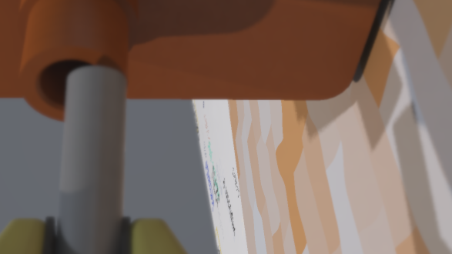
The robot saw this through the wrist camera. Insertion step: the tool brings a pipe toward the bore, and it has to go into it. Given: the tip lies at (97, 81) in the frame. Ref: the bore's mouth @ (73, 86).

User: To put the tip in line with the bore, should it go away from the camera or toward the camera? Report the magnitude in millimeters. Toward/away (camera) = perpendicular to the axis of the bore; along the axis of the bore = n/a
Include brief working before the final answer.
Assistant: Tip at (97, 81), bore at (73, 86)
Gap along the axis ≈ 3.9 mm
Pushed straight in, it lands at (97, 66)
Its miss has a component of 22.1 px toward the camera
Scale that way ≈ 3.92 px/mm
Offset = 22.1 / 3.92 = 5.6 mm
Answer: Away, 5.6 mm
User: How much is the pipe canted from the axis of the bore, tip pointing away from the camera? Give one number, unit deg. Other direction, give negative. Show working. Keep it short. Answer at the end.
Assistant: If it were straight, the pipe would be seen about 45° from end-on
It's seen about 60° from end-on
Its tail end leans 60 - 45 = 15° away from the camera, so its tip points toward the camera
Answer: -15
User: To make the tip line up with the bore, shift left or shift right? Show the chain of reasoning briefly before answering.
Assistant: Tip at (97, 81), bore at (73, 86)
Gap along the axis ≈ 3.9 mm
Pushed straight in, it lands at (97, 66)
Its miss has a component of 23.1 px right
Scale that way ≈ 5.49 px/mm
Offset = 23.1 / 5.49 = 4.2 mm
Answer: Left
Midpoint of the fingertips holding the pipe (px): (89, 237)
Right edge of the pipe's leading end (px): (126, 83)
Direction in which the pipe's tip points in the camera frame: [0.03, -0.90, 0.44]
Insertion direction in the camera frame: [0.01, -0.75, 0.66]
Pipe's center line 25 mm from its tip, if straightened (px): (91, 198)
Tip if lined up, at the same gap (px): (72, 101)
